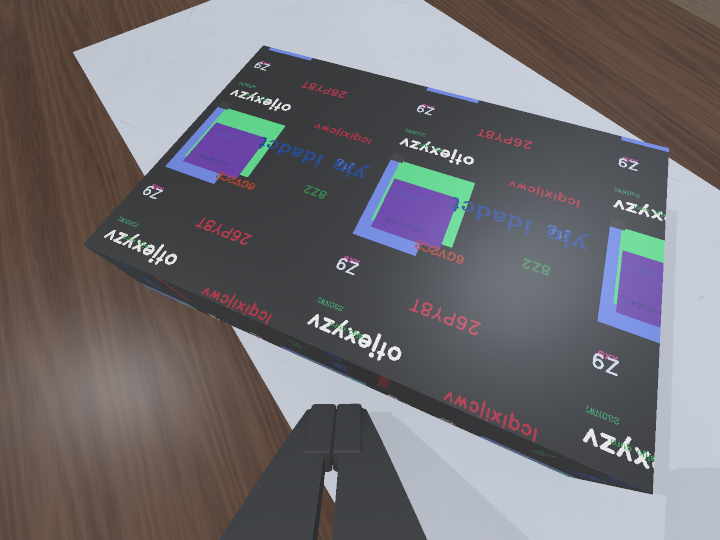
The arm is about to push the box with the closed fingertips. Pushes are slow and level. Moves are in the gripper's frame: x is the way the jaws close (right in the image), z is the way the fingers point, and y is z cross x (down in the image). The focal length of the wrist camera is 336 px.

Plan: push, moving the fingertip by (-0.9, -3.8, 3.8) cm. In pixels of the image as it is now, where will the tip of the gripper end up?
(316, 265)

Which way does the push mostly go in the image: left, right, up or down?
up

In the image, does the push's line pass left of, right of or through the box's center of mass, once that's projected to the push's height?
Left of it

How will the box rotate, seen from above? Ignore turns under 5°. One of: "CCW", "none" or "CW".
CW
